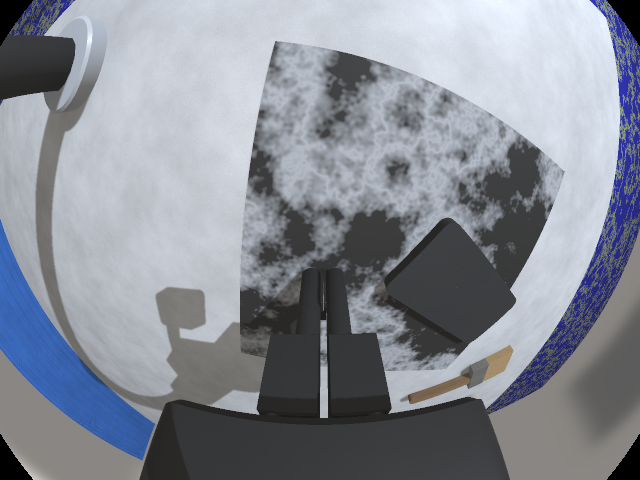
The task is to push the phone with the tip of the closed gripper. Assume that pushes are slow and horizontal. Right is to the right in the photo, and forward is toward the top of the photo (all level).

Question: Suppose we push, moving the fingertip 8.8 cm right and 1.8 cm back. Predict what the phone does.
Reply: It slides along with almost no turn.

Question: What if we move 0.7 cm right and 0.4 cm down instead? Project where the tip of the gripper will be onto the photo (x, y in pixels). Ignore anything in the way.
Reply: (332, 273)
